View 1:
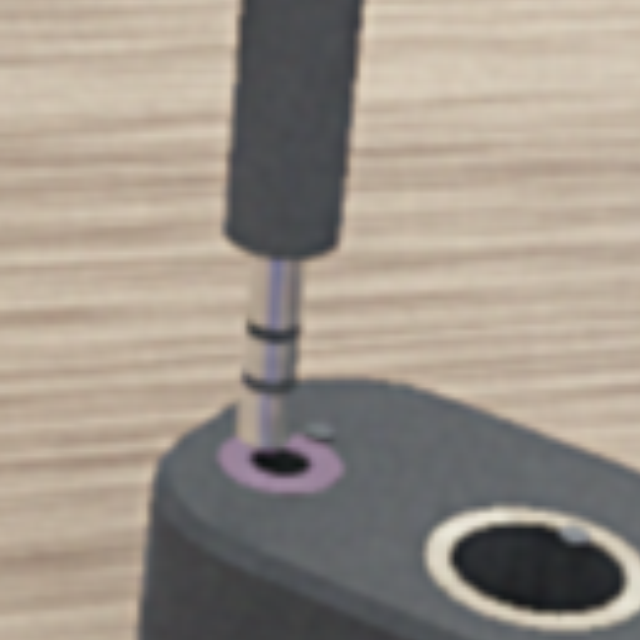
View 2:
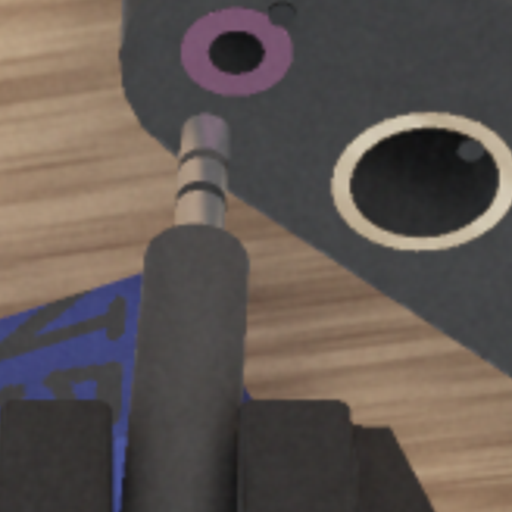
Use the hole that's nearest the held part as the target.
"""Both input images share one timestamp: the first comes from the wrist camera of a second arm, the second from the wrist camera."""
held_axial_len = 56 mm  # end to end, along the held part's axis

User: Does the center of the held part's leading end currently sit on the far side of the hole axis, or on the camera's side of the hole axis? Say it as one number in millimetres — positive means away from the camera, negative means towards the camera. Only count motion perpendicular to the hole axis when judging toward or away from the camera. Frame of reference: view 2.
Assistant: +4.0

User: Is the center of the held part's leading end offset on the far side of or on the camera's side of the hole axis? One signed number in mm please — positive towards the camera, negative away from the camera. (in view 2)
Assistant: -4.0

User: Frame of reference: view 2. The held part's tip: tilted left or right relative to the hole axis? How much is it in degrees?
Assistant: Right, 2°

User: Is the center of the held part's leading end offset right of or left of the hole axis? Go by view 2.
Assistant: Left

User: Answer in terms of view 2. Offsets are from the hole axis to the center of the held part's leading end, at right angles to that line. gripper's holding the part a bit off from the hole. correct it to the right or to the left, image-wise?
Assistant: to the right

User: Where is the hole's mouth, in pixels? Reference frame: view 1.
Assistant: [280, 462]

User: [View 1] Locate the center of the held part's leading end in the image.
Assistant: [263, 441]

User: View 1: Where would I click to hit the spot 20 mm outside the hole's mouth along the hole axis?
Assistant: [318, 171]

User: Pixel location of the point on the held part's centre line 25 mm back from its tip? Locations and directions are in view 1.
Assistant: [297, 56]

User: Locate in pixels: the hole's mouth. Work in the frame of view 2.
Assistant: [236, 52]

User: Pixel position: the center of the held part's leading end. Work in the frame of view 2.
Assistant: [206, 128]

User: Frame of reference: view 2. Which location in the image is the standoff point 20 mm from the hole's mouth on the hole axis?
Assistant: [235, 242]

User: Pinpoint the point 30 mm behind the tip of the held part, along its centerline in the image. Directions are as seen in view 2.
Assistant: [183, 437]

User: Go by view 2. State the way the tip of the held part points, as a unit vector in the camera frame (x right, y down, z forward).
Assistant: [0.07, -0.70, 0.71]

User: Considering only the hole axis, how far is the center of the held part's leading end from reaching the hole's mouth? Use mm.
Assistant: 3.7 mm

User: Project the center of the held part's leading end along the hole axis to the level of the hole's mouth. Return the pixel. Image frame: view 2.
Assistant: [207, 95]

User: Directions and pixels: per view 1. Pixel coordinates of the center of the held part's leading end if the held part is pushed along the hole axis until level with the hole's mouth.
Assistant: [257, 493]

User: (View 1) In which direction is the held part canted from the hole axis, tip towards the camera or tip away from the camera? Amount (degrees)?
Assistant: Away, 1°
